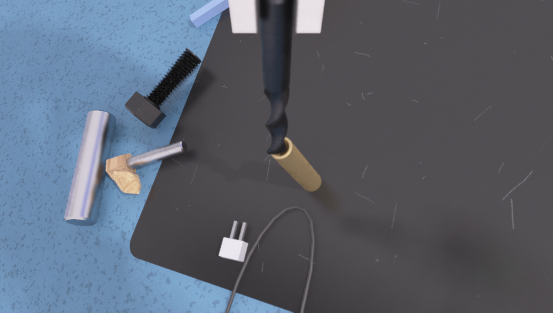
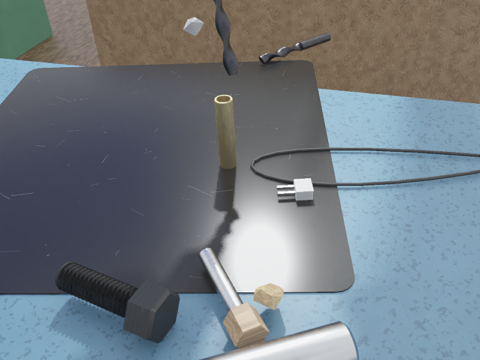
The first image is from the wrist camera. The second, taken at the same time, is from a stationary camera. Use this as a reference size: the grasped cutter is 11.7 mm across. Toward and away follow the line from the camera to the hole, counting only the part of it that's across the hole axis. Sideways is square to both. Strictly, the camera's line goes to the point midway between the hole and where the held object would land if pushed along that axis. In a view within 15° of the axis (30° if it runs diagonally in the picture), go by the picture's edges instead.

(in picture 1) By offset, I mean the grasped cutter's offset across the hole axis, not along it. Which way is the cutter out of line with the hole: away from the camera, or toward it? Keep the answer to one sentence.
It is out of line toward the camera.

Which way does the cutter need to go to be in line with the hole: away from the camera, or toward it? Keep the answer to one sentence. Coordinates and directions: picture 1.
It needs to go away from the camera.

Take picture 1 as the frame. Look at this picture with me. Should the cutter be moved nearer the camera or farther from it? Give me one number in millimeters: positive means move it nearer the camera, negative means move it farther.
-11.0 mm

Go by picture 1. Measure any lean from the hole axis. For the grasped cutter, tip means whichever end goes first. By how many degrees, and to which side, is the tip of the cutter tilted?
19° to the left

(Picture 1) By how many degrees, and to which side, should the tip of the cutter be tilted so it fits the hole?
19° to the right

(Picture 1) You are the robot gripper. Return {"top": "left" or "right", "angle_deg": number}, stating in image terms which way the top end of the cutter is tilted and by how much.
{"top": "right", "angle_deg": 19}
